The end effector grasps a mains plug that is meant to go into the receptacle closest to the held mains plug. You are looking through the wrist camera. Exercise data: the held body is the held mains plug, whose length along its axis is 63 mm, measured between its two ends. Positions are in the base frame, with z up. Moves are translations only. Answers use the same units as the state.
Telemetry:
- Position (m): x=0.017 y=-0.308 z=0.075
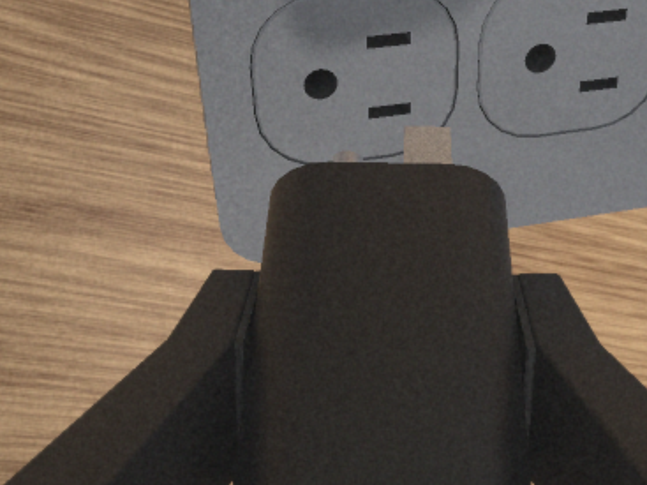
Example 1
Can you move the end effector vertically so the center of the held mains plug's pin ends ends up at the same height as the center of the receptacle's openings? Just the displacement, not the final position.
x=0.000 y=0.000 z=-0.022

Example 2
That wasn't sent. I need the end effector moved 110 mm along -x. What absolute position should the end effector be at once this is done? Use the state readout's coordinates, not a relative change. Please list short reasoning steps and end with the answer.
Now at x=0.017 y=-0.308 z=0.075
Move by x=-0.110 y=0.000 z=0.000
x: 0.017 - 0.110 = -0.093
y: -0.308 + 0.000 = -0.308
z: 0.075 + 0.000 = 0.075
So: x=-0.093 y=-0.308 z=0.075
